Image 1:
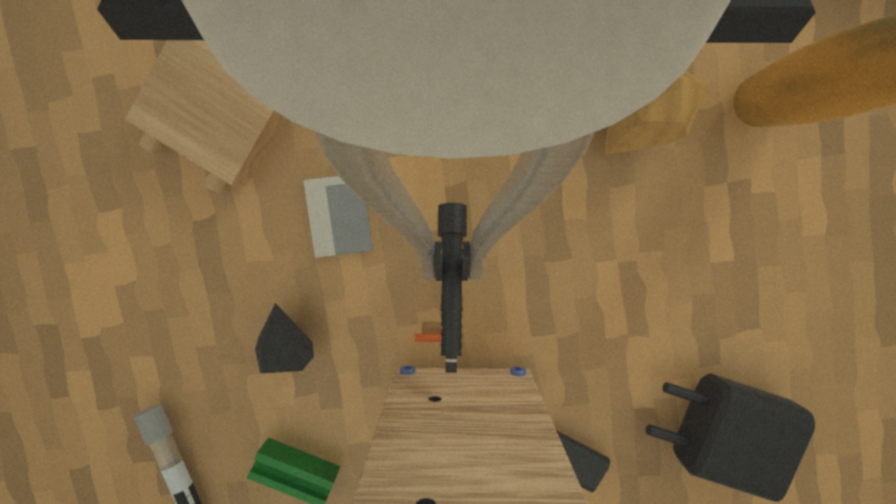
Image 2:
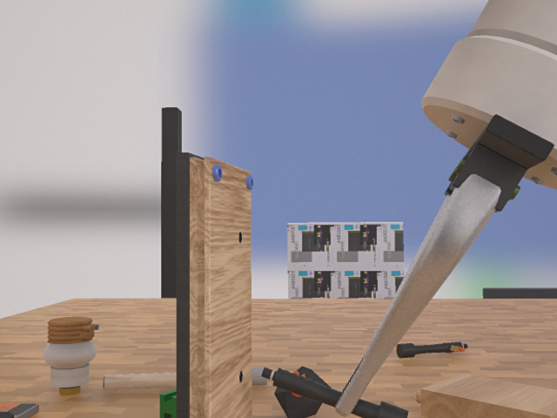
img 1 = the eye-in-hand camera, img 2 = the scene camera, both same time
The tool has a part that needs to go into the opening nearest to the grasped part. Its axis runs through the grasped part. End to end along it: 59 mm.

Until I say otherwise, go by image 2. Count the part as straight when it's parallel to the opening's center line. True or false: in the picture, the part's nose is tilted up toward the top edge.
True

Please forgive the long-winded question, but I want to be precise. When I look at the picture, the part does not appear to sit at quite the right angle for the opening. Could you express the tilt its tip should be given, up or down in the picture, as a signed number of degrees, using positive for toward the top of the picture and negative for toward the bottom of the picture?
-17°

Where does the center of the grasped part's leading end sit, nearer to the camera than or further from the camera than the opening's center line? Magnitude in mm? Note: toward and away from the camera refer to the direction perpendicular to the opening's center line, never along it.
Nearer, 6 mm

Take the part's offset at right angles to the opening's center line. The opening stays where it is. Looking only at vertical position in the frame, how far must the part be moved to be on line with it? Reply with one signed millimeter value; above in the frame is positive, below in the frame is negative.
-2 mm

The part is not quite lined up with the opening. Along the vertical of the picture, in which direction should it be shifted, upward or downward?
Downward
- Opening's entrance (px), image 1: (435, 398)
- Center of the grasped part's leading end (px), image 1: (451, 372)
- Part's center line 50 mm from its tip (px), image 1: (452, 230)
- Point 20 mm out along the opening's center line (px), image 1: (435, 344)
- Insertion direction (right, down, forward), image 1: [-0.01, 0.99, 0.12]
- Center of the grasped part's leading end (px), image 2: (263, 371)
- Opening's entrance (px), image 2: (241, 376)
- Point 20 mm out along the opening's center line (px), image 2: (287, 379)
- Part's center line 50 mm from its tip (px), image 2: (381, 415)
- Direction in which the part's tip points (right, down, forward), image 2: [-0.93, -0.28, 0.22]
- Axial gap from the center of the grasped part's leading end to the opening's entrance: 11 mm
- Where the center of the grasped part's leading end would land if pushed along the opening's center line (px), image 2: (237, 370)
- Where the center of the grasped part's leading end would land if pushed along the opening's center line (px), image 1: (450, 403)
